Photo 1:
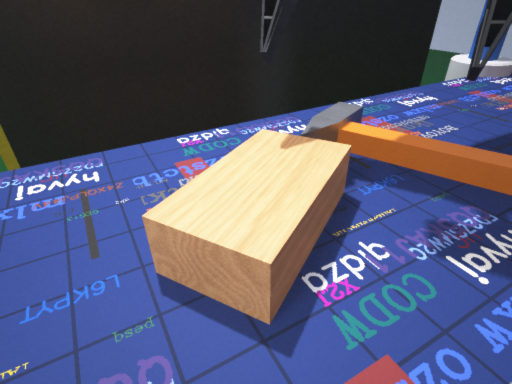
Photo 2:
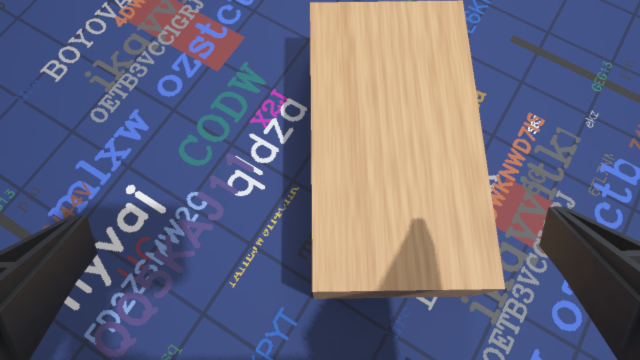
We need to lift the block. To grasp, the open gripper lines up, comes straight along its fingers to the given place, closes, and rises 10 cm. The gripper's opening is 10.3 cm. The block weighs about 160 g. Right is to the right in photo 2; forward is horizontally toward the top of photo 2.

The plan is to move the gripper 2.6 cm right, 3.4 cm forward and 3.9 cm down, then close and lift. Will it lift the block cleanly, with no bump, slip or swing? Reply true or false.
false

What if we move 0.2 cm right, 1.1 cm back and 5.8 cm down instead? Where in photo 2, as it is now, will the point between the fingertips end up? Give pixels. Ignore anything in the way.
[324, 296]

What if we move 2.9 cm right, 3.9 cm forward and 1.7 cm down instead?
[417, 113]

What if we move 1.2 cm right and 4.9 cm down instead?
[356, 261]

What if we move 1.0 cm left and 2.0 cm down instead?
[280, 246]

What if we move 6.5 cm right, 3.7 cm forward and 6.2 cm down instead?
[485, 171]

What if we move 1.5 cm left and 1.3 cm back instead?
[250, 287]

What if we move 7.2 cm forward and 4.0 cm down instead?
[319, 61]
